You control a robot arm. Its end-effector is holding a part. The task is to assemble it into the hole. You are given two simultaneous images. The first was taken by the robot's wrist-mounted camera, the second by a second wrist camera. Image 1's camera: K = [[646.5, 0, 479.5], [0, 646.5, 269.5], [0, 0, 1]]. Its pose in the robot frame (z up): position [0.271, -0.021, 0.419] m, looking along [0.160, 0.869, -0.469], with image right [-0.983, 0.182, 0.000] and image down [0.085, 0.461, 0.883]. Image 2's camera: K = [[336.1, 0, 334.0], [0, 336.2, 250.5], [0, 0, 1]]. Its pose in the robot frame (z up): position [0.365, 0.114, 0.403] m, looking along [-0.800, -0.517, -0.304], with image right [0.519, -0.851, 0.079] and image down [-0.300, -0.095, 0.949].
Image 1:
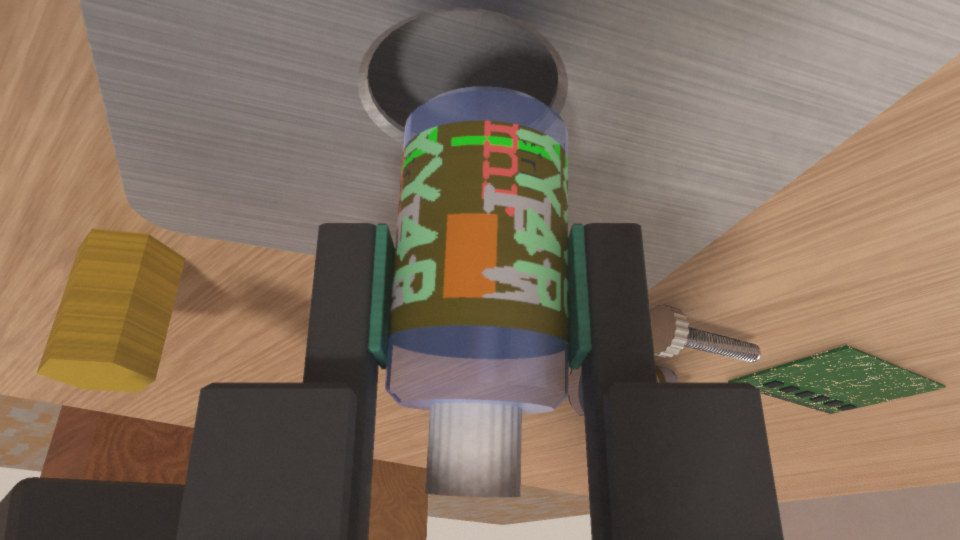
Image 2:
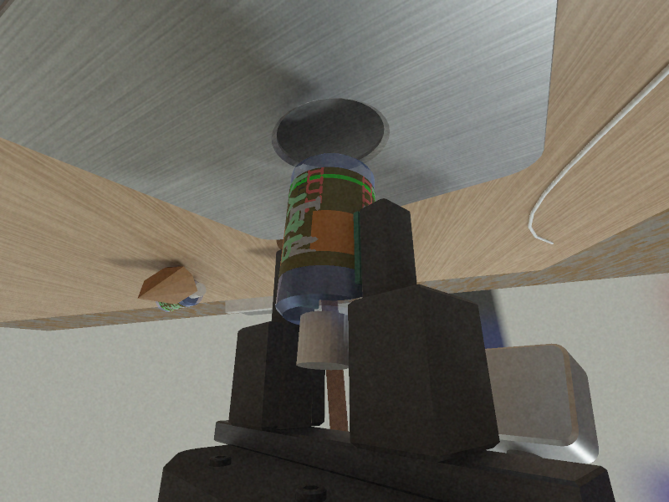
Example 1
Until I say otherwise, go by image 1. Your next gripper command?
Tilt the part's back end 10.9 deg nearer to the camera, pivoting on its leading end. Shift the part 0.0040 m to the left and 0.0035 m further from the camera. Then guide it straight in.
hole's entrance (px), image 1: (463, 93)
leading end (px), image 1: (486, 124)
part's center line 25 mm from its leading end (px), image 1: (481, 268)
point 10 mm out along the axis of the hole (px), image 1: (462, 138)
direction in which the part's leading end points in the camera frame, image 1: [0.04, -0.96, 0.29]
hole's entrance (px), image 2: (330, 141)
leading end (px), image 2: (333, 177)
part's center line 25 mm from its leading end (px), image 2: (329, 246)
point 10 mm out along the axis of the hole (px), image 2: (333, 168)
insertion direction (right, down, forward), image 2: [-0.08, -0.95, 0.30]
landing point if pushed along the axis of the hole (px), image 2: (330, 151)
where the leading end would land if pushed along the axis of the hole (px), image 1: (486, 79)
